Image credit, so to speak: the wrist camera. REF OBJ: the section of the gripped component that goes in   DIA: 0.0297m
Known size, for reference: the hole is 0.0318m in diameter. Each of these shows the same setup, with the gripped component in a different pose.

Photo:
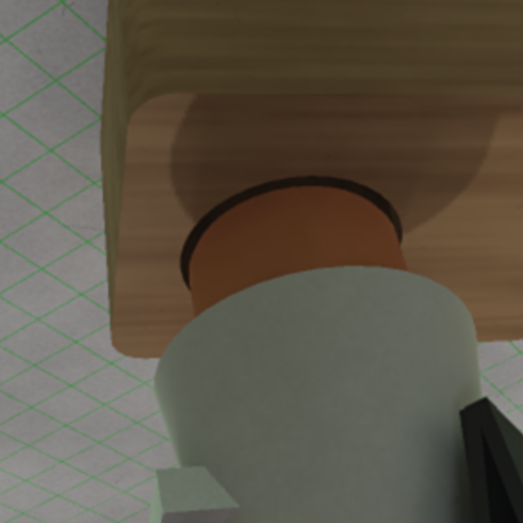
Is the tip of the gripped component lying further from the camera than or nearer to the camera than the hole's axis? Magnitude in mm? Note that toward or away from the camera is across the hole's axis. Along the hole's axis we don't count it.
0.0 mm
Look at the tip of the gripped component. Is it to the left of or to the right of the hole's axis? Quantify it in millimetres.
0.0 mm
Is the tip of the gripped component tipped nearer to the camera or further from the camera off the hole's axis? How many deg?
0 degrees
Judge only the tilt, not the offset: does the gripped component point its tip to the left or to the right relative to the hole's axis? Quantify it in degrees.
0 degrees
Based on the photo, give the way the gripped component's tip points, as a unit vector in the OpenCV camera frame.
[-0.16, -0.68, 0.71]

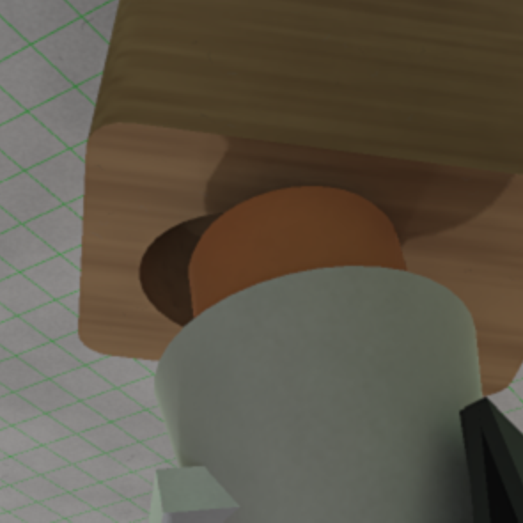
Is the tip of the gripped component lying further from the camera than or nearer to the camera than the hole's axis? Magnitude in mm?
10.7 mm nearer
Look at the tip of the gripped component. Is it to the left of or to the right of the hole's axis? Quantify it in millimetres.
6.7 mm right
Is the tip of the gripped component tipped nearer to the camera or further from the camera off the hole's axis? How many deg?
1 degree further
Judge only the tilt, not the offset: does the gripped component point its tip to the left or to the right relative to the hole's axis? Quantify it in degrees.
11 degrees left
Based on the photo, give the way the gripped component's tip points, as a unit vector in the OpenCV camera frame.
[-0.16, -0.68, 0.71]

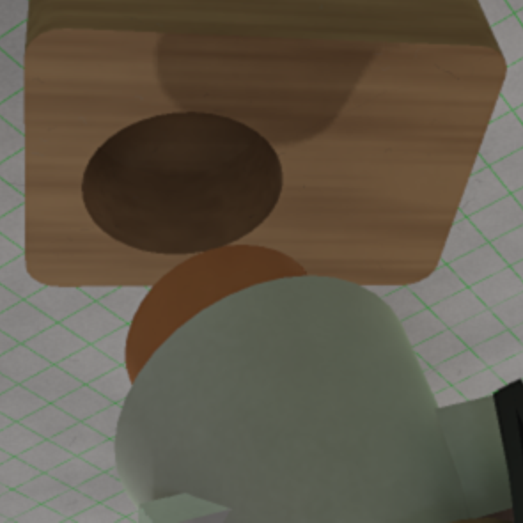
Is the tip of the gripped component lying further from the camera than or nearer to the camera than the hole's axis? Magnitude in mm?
5.5 mm further
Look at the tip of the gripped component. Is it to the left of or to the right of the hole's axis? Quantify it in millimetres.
3.6 mm right
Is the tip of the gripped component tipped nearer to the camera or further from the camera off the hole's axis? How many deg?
14 degrees further
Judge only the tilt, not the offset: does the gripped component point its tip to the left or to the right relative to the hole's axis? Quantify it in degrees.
16 degrees left
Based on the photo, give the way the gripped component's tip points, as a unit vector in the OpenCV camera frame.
[-0.39, -0.41, 0.82]

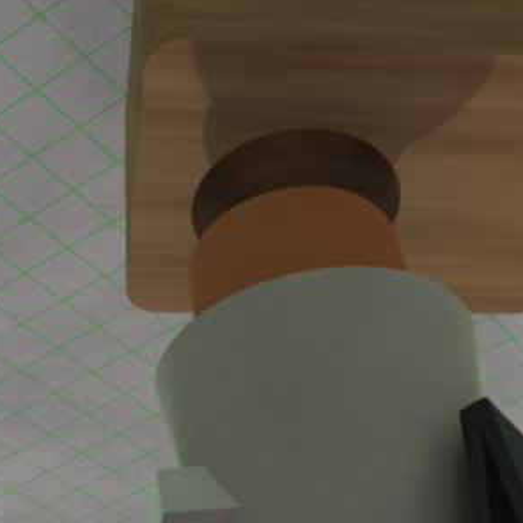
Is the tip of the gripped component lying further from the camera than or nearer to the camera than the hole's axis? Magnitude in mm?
2.5 mm nearer
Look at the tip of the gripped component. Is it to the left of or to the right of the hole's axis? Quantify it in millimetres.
1.7 mm left
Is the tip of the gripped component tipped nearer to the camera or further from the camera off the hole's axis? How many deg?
4 degrees nearer
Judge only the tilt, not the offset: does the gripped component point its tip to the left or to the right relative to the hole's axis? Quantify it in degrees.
2 degrees left
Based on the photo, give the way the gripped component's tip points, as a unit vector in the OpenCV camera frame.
[-0.16, -0.68, 0.71]

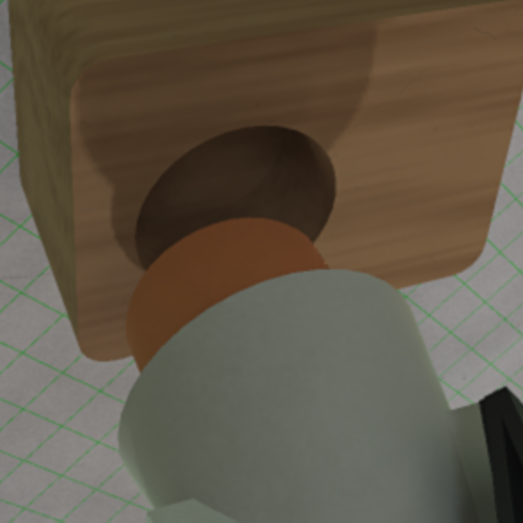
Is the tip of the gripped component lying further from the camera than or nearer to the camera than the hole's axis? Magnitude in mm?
3.3 mm further
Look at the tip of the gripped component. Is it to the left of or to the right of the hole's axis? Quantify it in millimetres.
7.7 mm left
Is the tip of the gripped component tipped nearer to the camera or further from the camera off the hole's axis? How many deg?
0 degrees
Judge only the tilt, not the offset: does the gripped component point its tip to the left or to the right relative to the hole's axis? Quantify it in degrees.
0 degrees
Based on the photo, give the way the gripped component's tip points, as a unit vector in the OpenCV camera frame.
[-0.40, -0.54, 0.74]

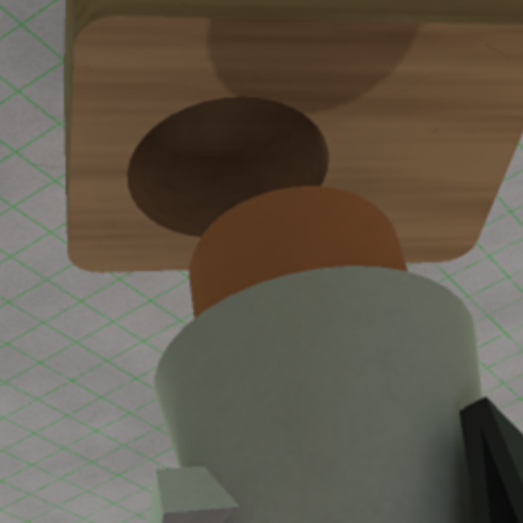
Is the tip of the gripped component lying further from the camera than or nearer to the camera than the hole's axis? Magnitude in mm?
3.2 mm nearer
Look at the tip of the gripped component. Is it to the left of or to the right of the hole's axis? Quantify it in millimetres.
6.9 mm right
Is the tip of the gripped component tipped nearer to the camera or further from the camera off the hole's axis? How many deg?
0 degrees
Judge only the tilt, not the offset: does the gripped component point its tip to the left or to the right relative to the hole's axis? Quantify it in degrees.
0 degrees
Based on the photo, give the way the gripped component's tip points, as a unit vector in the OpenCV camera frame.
[-0.16, -0.68, 0.71]

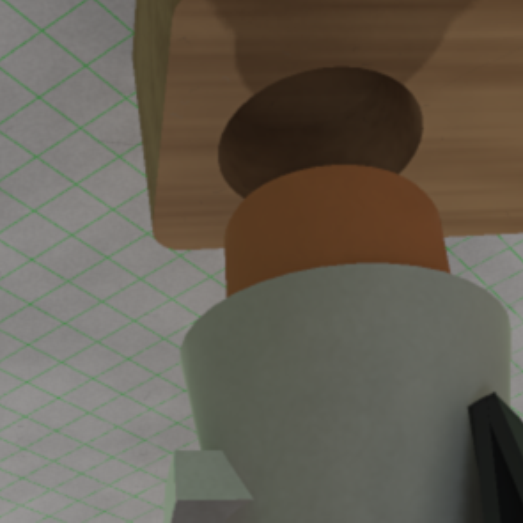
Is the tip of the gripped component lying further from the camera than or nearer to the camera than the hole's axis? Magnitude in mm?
3.4 mm nearer
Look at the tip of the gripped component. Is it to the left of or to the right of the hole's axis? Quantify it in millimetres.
1.7 mm left
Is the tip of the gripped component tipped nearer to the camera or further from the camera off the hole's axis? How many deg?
4 degrees nearer
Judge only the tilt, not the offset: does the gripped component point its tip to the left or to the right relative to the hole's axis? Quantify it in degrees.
7 degrees right
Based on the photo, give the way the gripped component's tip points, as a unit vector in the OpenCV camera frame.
[-0.07, -0.76, 0.64]
